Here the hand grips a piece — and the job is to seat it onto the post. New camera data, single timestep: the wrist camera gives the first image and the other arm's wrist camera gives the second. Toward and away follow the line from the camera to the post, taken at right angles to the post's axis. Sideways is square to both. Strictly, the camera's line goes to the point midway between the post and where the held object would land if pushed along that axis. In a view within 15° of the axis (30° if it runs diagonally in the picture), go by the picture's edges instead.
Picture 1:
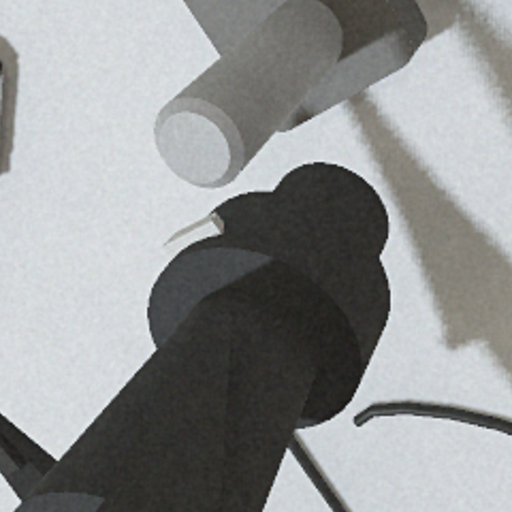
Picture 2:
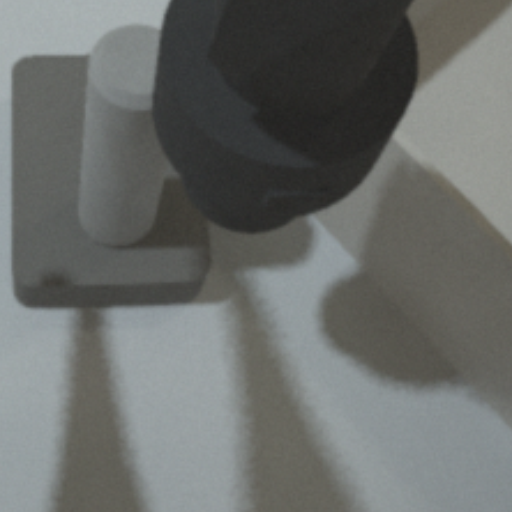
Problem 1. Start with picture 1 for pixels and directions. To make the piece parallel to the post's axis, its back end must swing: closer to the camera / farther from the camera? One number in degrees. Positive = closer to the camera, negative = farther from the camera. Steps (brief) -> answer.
Leading end at [331, 217]
30 mm back along its center line: [274, 310]
If it were straight, that would be at [275, 304]
The difference has a component of 5.1 px farther from the camera
At about 4.88 px/mm, that's 5.1 / 4.88 = 1.0 mm
Its back end leans asin(1.0 / 30) = 2° that way, so its leading end points closer to the camera
=> 2
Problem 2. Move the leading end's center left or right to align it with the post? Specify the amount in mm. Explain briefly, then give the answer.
Leading end at [331, 217], post at [194, 148]
Gap along the axis ≈ 1.0 mm
Pushed straight on, it lands at [332, 215]
Its miss has a component of 149.4 px right
Scale that way ≈ 5.67 px/mm
Offset = 149.4 / 5.67 = 26.3 mm
=> Left, 26.3 mm
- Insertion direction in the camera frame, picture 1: [0.21, -0.61, 0.76]
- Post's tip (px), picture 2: [139, 60]
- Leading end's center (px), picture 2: [248, 170]
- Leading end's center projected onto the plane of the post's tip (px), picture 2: [247, 172]
